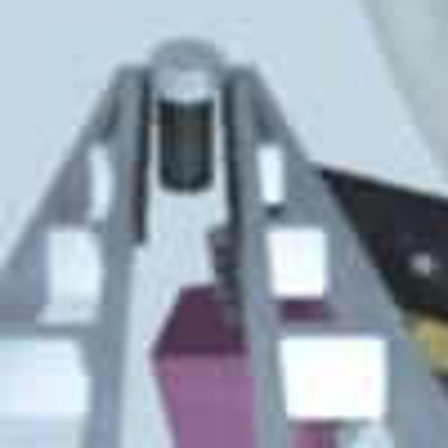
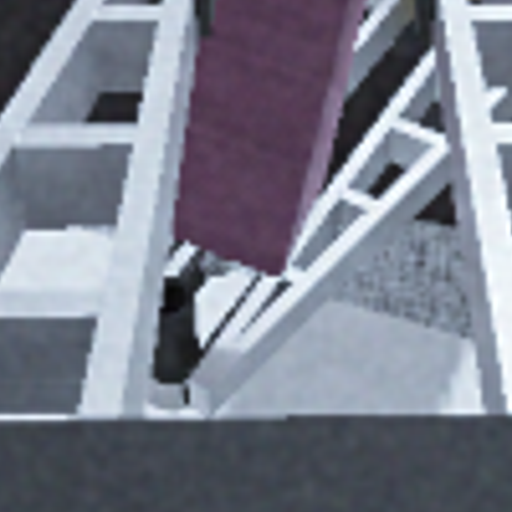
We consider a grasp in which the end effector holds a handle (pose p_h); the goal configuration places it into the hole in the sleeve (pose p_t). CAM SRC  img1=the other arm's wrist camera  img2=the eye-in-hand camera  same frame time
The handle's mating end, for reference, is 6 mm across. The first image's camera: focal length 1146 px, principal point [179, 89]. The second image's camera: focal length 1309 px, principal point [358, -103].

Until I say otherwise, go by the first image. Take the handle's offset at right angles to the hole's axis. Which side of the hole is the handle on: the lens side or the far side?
the lens side

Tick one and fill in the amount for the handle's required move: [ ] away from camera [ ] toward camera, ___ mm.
Away from camera, 6 mm

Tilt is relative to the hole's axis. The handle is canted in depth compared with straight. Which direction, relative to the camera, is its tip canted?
Away from the camera

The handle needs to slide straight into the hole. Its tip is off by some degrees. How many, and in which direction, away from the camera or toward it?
7 degrees, away from the camera.

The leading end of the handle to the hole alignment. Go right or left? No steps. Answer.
left

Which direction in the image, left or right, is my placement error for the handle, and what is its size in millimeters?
Right, 6 mm

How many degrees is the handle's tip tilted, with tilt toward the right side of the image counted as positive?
-10°

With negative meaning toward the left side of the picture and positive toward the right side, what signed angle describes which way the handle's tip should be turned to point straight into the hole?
+10°

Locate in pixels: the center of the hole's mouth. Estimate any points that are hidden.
[186, 181]

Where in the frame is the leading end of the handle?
[222, 229]

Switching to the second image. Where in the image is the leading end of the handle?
[215, 264]

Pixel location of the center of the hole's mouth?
[168, 298]

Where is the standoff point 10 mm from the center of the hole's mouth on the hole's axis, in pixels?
[164, 258]

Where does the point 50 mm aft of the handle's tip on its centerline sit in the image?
[273, 43]

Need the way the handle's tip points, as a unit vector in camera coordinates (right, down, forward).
[-0.23, 0.83, 0.51]

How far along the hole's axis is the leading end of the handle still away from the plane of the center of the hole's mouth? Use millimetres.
6 mm

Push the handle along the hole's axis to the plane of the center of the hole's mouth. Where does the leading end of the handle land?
[217, 286]

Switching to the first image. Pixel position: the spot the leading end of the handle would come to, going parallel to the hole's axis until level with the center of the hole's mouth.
[222, 200]
